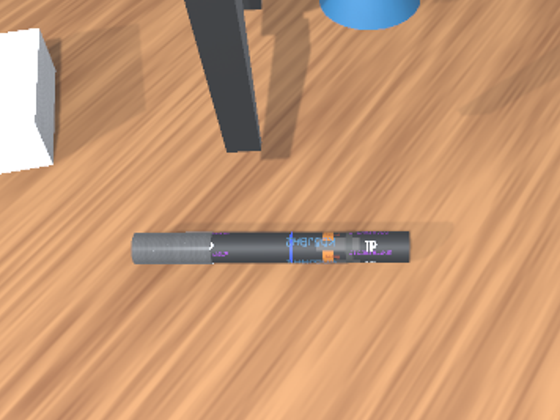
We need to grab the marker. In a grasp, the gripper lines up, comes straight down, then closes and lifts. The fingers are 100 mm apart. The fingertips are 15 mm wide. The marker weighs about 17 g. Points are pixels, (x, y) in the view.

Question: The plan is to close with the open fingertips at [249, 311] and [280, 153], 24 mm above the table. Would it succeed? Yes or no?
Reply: No
